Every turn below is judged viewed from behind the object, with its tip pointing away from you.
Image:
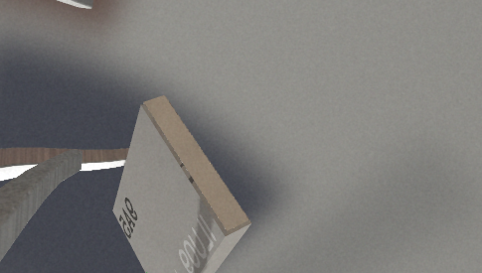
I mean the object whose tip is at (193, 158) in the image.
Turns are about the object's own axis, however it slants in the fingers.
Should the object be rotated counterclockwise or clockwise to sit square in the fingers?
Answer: Counterclockwise
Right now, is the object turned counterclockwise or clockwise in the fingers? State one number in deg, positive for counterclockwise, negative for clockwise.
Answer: -23
